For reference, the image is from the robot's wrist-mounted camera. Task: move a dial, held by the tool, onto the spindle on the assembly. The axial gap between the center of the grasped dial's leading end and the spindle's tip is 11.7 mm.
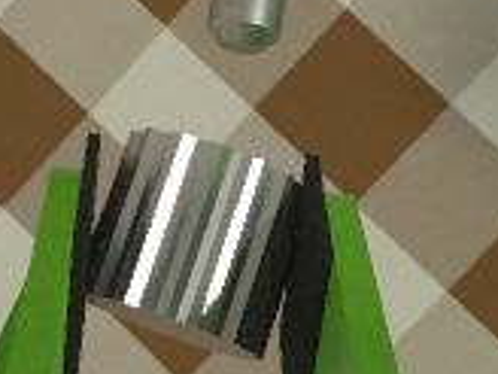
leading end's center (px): [221, 166]
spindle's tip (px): [240, 47]
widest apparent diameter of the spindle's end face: 43 px
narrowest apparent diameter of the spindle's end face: 12 px
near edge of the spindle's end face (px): [241, 41]
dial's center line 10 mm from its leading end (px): [190, 256]
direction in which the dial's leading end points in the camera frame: [0.34, -0.90, 0.27]
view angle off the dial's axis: 78°

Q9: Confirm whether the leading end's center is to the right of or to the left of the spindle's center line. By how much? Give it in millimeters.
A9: 0.3 mm right

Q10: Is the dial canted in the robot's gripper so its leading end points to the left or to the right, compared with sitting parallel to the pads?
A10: right

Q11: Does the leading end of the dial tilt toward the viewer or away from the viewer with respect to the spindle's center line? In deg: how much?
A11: 0°

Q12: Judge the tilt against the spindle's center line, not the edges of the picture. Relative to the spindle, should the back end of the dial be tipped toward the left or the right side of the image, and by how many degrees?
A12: Toward the right side, 8 degrees

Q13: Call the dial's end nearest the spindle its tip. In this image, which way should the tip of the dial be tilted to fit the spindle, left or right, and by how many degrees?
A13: Left, 8 degrees

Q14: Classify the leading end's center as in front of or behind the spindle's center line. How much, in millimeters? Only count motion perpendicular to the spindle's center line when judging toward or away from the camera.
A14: 4.9 mm behind

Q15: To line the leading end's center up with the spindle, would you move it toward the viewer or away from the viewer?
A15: toward
